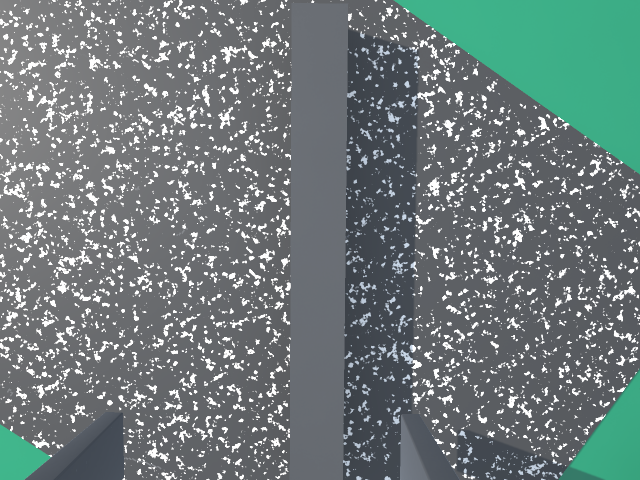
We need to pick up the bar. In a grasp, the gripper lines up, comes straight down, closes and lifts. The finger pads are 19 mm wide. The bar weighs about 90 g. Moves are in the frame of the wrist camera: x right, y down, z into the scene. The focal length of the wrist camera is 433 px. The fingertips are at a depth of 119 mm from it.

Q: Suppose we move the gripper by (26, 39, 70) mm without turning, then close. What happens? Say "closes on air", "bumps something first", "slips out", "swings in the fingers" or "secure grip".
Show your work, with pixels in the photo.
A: Open fingertips: (257, 458) and (431, 459)
Their height above the table: 15 mm
Way in: clear.
The fingers overlap it by 8 mm from their tips.
Width at the pads: 23 mm
Once gripped, the pads press on it head-on.
Weight: about 90 g
Center of mass: (318, 254), 89 mm horizontally from the middle of where it's gripped
The pads can hold that.
Answer: secure grip

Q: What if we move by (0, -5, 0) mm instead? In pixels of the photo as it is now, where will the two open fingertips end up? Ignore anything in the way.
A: (123, 427) and (400, 429)

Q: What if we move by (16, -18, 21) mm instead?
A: (202, 360) and (437, 361)

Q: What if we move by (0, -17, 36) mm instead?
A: (169, 351) and (381, 352)

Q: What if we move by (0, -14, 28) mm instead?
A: (160, 364) and (385, 365)

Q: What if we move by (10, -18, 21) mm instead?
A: (183, 360) and (419, 361)

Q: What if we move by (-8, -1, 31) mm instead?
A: (140, 401) and (360, 402)

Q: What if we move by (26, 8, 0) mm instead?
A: (218, 475) and (495, 476)
